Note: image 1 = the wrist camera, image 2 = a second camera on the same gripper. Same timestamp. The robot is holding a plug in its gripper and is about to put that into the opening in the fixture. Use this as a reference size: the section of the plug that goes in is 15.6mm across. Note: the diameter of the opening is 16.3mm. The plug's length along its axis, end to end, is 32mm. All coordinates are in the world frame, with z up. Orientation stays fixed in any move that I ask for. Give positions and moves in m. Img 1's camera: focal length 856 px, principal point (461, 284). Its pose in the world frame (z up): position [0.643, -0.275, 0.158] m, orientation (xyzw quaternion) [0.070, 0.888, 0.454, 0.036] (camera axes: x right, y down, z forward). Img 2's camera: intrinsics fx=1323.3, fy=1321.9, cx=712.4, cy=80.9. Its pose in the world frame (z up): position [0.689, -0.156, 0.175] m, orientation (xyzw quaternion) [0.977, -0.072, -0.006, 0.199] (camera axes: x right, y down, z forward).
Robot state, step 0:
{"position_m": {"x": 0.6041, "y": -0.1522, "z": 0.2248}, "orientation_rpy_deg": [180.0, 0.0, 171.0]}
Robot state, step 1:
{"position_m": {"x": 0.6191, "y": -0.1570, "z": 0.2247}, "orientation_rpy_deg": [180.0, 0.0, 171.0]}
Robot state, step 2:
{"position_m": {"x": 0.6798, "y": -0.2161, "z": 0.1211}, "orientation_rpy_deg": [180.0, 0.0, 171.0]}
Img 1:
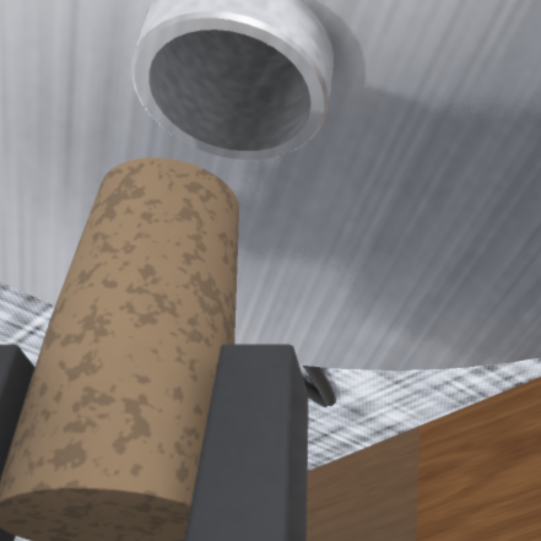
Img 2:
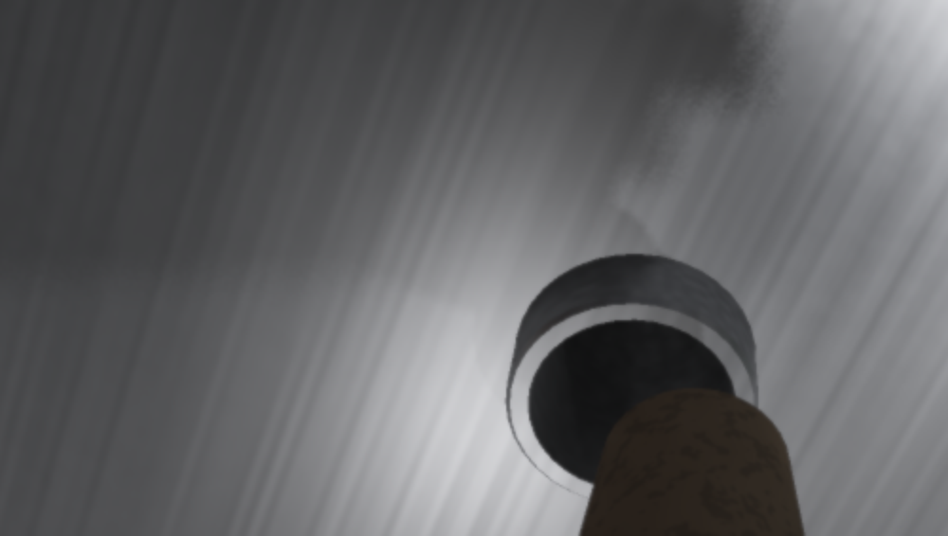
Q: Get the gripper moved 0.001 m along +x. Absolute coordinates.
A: {"x": 0.6808, "y": -0.2161, "z": 0.1211}

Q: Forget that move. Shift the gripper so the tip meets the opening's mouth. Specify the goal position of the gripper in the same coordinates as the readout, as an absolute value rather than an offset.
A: {"x": 0.6744, "y": -0.2188, "z": 0.1096}

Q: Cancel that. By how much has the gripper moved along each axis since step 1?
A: {"x": 0.0607, "y": -0.0591, "z": -0.1036}
